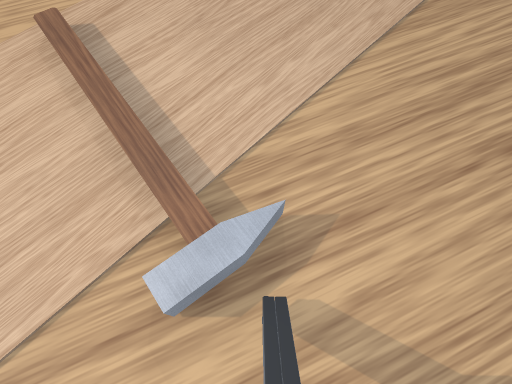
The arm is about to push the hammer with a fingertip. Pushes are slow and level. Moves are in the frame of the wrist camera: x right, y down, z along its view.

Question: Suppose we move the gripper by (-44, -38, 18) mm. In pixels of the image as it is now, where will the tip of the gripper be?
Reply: (197, 232)

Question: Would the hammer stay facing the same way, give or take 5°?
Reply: Yes.

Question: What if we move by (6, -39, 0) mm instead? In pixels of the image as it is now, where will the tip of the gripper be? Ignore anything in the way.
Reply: (285, 235)
